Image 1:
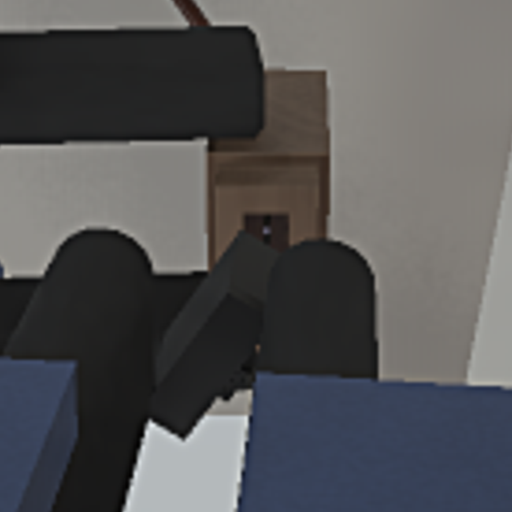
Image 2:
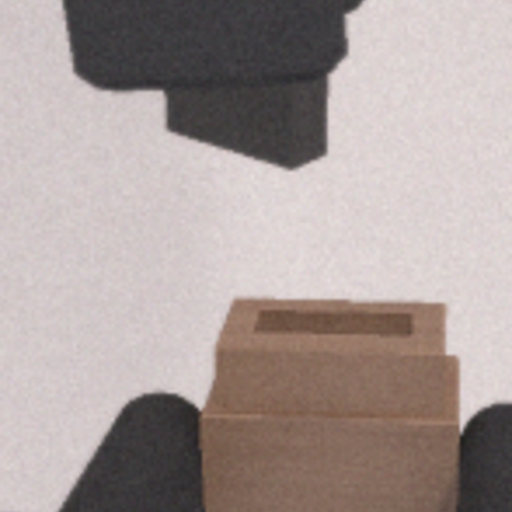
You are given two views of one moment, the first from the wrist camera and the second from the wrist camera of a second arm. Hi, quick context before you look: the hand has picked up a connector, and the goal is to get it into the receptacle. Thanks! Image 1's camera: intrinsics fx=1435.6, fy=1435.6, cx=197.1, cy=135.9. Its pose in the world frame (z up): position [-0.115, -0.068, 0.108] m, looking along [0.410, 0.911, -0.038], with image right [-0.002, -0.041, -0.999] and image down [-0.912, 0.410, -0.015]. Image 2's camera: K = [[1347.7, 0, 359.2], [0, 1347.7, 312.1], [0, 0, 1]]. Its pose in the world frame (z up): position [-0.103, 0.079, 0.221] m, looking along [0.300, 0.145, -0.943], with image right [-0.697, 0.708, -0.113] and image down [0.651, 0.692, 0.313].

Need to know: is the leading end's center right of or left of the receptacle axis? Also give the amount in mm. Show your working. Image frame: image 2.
Leading end at (245, 145), receptacle at (334, 322)
Gap along the axis ≈ 19.9 mm
Pushed straight in, it lands at (252, 338)
Its miss has a component of 81.7 px left
Scale that way ≈ 9.95 px/mm
Offset = 81.7 / 9.95 = 8.2 mm
=> 8.2 mm left
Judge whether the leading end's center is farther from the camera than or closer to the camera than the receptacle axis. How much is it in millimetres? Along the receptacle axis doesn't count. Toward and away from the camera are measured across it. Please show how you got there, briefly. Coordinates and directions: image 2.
Image 2: leading end at (245, 145), receptacle at (334, 322)
Image 1: leading end at (222, 292), receptacle at (266, 273)
Let g be the gap along the axis, d the offset away from image 2's camera, and s the offset to the right in image 2
s ≈ -8.2 mm
In image 2 it looks 16.7 mm out along the axis: 0.91 g + 0.41 d + 0.01 s = 16.7
In image 1 it looks -4.5 mm across the axis (right is positive): 0.99 d + 0.17 s = -4.5
Solving: g = 19.9 mm, d = -3.1 mm
=> 3.1 mm closer
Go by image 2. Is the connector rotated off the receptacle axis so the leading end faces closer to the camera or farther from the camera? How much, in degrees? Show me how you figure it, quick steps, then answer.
Leading end at (245, 145)
10 mm back along its center line: (244, 40)
If it were straight, that would be at (240, 38)
The difference has a component of 1.6 px closer to the camera
At about 2.48 px/mm, that's 1.6 / 2.48 = 0.6 mm
Its tail end leans asin(0.6 / 10) = 3° that way, so its leading end points farther from the camera
=> 3 degrees farther
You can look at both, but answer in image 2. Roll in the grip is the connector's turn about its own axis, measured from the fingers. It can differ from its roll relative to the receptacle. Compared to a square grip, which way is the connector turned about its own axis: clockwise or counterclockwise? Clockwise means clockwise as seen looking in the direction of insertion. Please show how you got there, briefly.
Across its leading end, its midline runs from (184, 126) to (310, 165)
Square in the fingers, that would run from (163, 140) to (327, 150)
So it's rolled about 31° clockwise
=> clockwise
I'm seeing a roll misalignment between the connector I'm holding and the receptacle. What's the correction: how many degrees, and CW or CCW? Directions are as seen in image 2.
33° CCW
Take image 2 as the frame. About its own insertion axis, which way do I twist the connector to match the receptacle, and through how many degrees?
Counterclockwise, through 33 degrees.
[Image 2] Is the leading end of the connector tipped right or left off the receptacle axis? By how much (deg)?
2 degrees left
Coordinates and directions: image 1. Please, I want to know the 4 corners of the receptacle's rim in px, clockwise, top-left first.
(243, 213), (289, 213), (288, 331), (244, 331)
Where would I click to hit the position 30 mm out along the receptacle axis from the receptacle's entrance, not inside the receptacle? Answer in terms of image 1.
(259, 407)
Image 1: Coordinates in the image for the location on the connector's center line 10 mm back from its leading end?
(211, 342)
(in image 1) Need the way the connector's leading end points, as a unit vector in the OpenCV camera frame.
[0.13, -0.40, 0.91]
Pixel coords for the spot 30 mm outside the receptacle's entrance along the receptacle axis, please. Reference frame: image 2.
(330, 28)
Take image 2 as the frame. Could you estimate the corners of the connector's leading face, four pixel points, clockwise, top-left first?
(166, 132), (201, 119), (327, 157), (292, 172)
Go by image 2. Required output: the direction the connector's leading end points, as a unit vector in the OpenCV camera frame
[-0.03, 0.89, 0.46]
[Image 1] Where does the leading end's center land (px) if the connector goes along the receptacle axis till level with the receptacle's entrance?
(231, 214)
